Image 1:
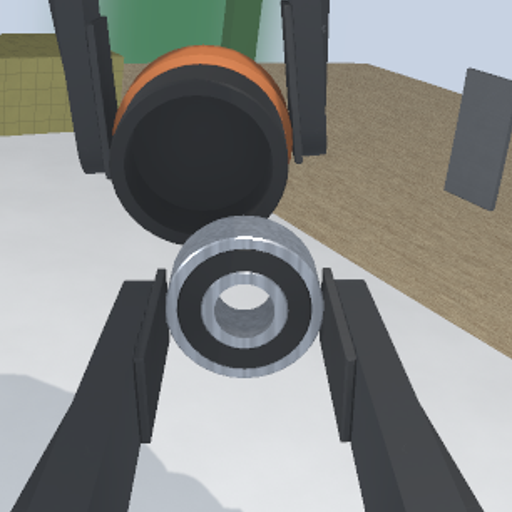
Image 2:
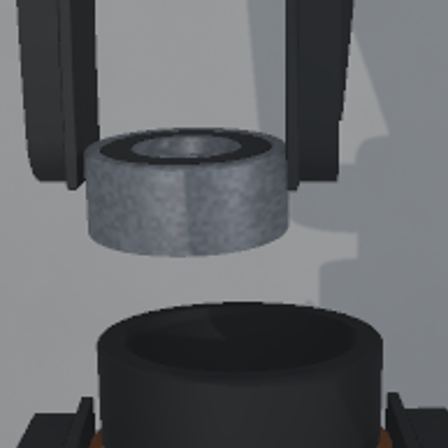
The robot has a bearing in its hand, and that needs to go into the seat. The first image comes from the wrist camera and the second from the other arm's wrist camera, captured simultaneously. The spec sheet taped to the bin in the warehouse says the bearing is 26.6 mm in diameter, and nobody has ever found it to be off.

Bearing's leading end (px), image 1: [244, 284]
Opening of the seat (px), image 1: [198, 167]
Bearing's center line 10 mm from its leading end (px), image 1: [244, 309]
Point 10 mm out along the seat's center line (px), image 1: [194, 189]
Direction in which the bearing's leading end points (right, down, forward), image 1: [-0.03, -0.24, 0.97]
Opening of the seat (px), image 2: [239, 335]
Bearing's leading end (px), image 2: [188, 226]
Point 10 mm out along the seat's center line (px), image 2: [239, 250]
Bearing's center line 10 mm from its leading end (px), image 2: [186, 152]
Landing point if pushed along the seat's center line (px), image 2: [189, 295]
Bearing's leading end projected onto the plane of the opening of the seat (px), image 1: [244, 259]
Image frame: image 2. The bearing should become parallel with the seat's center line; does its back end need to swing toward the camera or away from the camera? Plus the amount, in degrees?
Away, 7 degrees
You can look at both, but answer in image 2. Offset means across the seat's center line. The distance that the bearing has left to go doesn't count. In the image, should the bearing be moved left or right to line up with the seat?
Right
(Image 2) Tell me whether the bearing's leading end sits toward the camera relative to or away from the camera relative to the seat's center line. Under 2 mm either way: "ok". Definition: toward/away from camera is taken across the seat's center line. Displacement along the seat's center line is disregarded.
Away
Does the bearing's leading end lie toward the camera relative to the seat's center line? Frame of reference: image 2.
No
